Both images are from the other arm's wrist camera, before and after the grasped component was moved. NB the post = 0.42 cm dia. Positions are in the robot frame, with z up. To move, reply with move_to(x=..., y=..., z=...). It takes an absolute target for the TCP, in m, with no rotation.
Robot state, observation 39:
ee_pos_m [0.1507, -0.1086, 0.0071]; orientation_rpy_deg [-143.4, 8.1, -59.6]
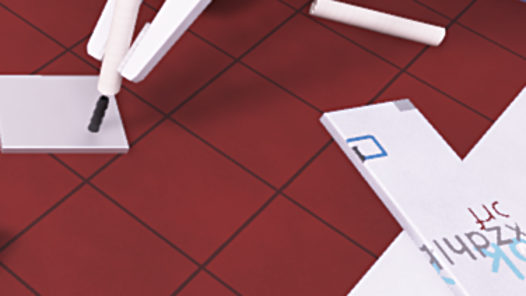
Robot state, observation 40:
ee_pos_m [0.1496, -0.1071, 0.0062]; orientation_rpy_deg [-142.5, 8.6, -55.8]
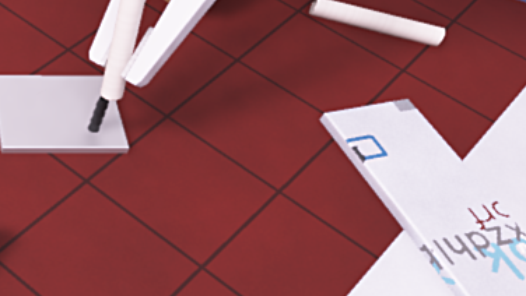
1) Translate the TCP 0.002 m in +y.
move_to(x=0.1496, y=-0.1051, z=0.0062)
